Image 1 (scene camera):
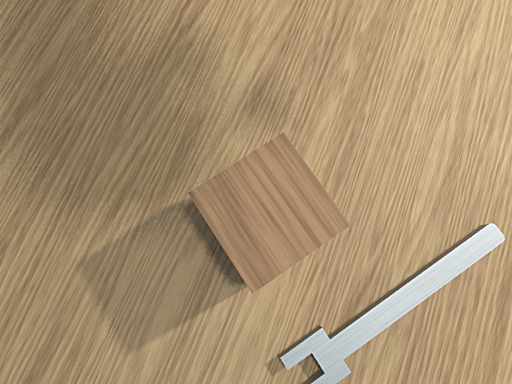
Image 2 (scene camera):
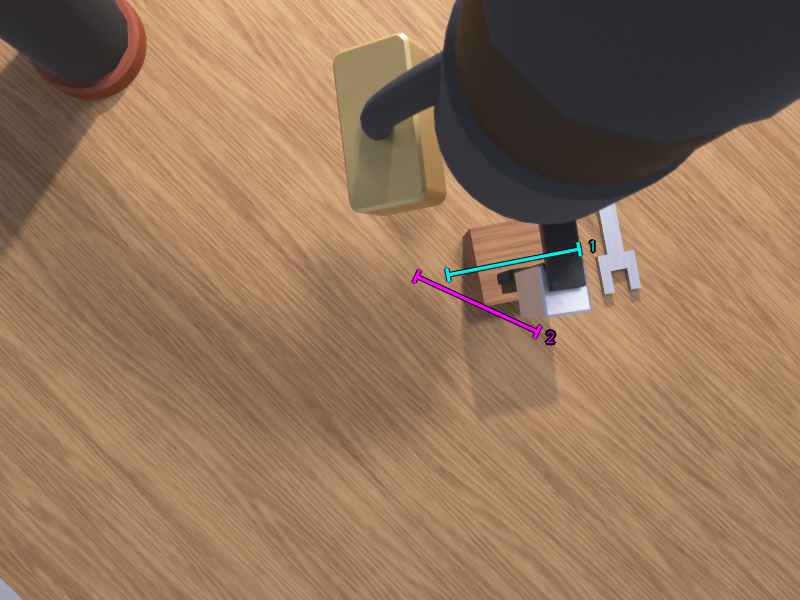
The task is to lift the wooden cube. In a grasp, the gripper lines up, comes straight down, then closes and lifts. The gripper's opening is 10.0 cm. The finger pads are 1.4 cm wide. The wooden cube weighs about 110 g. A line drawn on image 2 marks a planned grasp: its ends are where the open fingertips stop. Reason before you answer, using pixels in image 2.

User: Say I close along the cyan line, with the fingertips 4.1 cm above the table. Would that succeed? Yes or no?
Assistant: Open fingertips: (447, 274) and (579, 249)
Way in: clear.
The fingers overlap it by 1.6 cm from their tips.
Width at the pads: 5.6 cm
Once gripped, the pads press on it head-on.
Weight: about 110 g
Center of mass: (510, 262), 0.1 cm horizontally from the middle of where it's gripped
The pads can hold that.
Answer: Yes
